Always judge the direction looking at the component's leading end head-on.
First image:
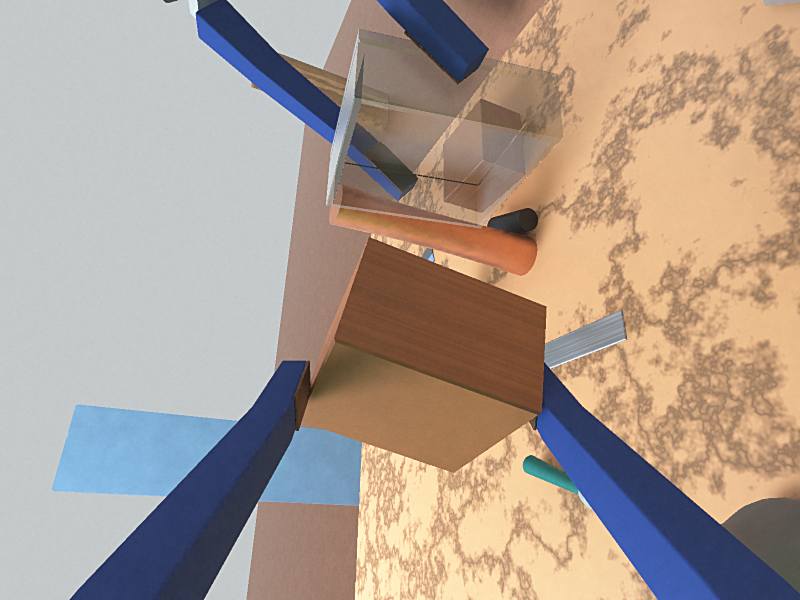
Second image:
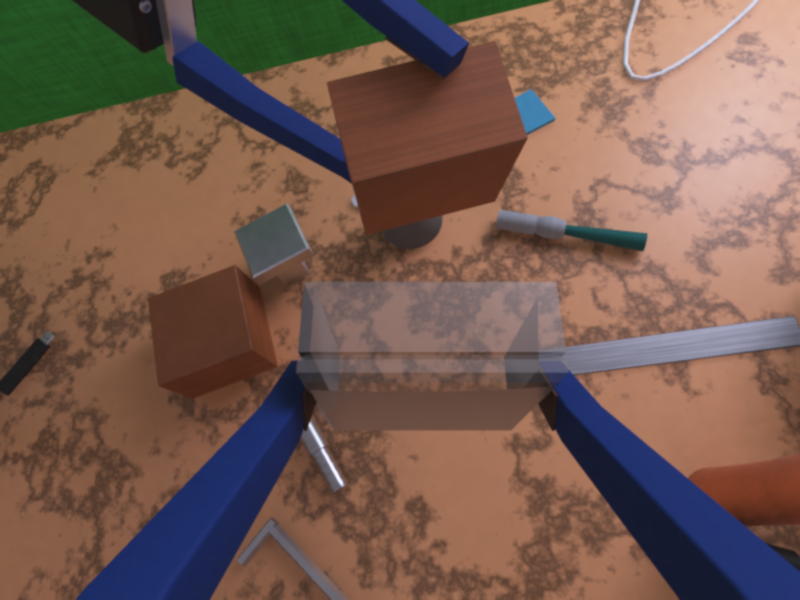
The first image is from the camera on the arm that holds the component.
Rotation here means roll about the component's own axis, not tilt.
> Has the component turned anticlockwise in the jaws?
yes
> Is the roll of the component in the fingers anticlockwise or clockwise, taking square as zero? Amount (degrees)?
17.6° anticlockwise
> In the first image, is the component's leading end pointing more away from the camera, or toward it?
away
